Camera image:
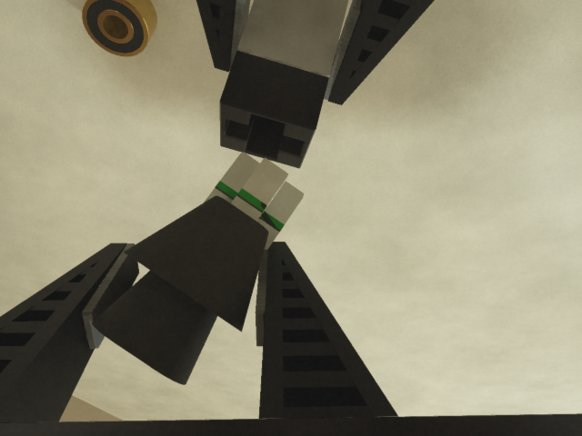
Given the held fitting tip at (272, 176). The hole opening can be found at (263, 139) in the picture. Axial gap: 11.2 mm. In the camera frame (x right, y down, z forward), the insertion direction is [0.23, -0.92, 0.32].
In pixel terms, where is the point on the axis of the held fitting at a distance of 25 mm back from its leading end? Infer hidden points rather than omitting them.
(219, 249)

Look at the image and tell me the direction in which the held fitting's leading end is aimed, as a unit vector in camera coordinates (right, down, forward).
[0.54, -0.80, 0.26]

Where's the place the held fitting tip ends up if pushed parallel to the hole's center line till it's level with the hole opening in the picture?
(281, 141)

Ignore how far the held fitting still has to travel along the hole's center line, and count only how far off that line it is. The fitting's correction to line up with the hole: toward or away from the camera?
Away

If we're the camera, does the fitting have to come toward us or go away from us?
away from us

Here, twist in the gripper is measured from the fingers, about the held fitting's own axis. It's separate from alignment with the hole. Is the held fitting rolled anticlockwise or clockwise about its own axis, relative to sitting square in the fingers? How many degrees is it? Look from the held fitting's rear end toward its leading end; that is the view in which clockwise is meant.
Clockwise, 10°

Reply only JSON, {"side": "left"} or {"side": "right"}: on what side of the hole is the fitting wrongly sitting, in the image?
{"side": "right"}

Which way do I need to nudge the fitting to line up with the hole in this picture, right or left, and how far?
Left, 5.2 mm

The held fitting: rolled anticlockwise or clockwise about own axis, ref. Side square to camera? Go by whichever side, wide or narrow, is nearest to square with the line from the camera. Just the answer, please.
Anticlockwise

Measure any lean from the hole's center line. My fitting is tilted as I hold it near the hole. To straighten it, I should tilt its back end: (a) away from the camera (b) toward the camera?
b

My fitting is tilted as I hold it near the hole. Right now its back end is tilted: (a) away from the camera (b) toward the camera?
a

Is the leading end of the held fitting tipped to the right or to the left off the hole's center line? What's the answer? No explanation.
Right

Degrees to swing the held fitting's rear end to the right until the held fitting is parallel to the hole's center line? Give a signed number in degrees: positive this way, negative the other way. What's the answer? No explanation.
19

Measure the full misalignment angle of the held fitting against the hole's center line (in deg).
19°
